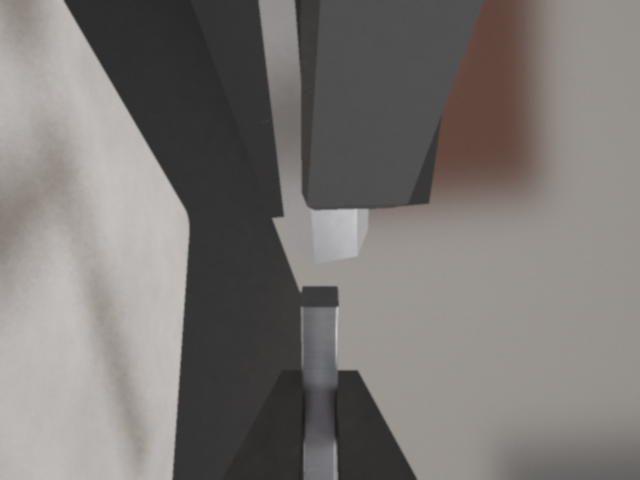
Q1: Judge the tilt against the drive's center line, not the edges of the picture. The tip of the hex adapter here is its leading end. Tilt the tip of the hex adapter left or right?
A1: Left
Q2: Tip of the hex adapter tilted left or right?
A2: Right
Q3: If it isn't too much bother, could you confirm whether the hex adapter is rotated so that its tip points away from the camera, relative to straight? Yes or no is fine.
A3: Yes
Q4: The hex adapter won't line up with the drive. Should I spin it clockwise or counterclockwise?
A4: Spin it 11.7° clockwise.
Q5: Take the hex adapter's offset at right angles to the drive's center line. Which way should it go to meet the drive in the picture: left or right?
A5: Left
